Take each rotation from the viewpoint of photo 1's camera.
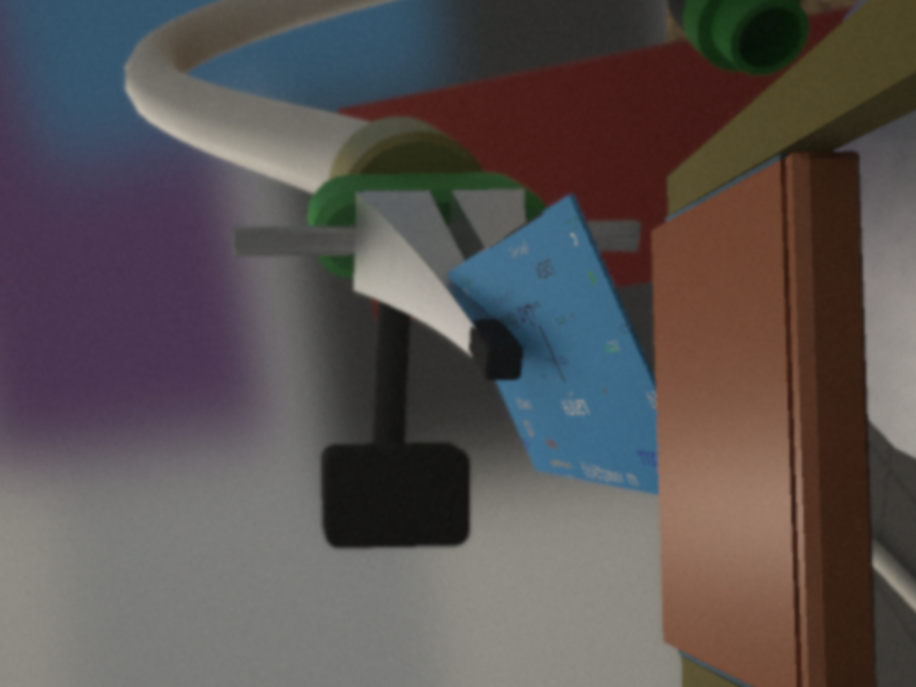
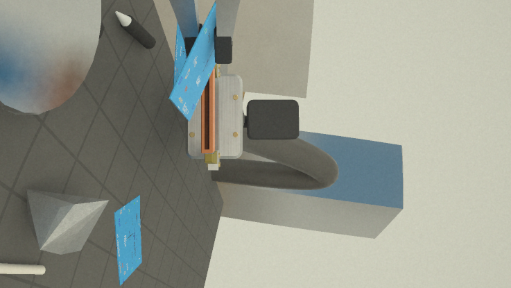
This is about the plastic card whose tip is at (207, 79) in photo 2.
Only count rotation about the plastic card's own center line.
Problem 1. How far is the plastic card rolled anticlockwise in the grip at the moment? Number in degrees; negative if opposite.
23.6
